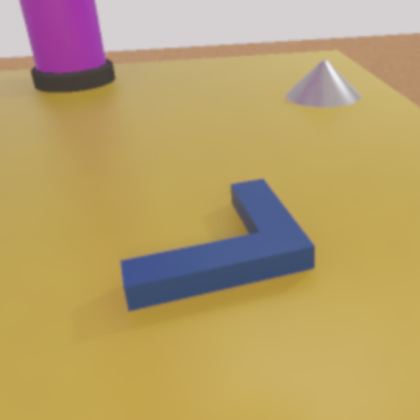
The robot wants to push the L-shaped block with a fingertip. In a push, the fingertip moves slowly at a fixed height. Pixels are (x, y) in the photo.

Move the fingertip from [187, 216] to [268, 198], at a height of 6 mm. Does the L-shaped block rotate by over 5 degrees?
Yes.
